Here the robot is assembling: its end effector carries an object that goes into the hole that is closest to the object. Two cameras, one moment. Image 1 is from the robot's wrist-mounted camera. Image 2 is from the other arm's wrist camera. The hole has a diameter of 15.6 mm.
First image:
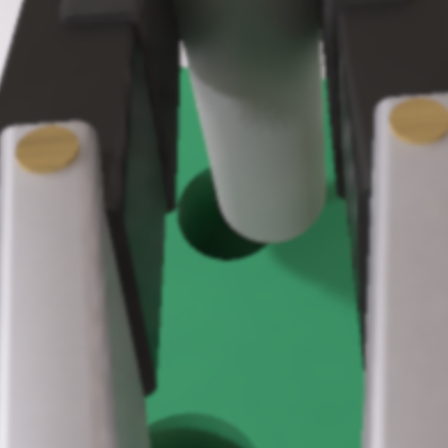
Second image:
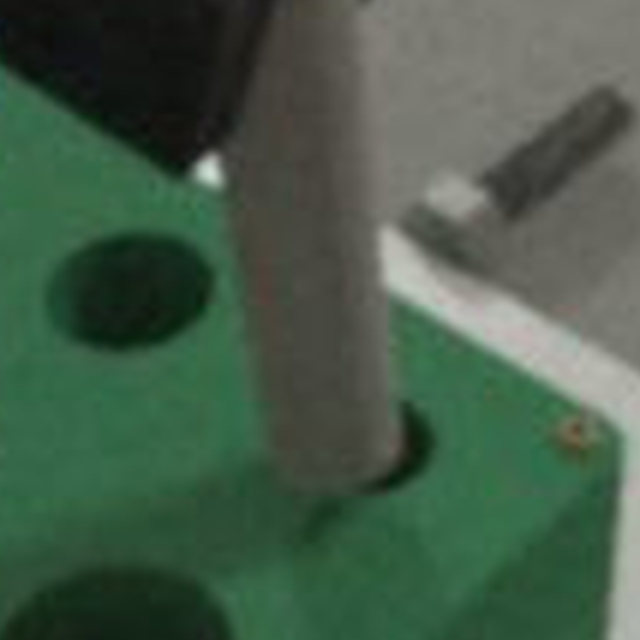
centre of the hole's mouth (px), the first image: (230,210)
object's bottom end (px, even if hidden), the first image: (272,195)
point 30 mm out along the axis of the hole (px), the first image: (211,120)
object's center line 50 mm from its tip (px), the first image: (251,34)
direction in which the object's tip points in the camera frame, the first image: [-0.02, 0.48, 0.88]
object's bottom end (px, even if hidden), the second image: (335,453)
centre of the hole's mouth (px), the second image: (368,443)
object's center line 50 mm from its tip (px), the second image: (285,88)
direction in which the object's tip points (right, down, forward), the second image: [0.07, 0.65, 0.76]
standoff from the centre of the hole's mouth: 4.6 mm
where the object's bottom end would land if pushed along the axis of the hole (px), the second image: (337,480)
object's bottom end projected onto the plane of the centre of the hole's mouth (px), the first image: (274,207)
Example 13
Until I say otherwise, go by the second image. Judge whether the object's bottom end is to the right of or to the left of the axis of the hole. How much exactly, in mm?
left, 3.9 mm
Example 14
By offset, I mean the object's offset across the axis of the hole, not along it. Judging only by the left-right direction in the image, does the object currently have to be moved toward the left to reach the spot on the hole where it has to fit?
No
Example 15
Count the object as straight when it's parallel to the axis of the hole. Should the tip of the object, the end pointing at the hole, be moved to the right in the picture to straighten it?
No
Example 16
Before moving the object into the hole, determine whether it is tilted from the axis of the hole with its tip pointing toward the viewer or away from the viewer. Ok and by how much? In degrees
toward, 1°
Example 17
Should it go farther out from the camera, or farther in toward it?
Farther out from the camera, 5.2 mm.
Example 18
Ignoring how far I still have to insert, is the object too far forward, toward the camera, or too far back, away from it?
It's too far forward.
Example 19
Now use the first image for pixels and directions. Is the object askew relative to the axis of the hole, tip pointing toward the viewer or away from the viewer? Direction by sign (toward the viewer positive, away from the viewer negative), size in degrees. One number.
-2
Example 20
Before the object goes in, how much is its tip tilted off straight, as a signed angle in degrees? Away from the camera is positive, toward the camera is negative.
+2°
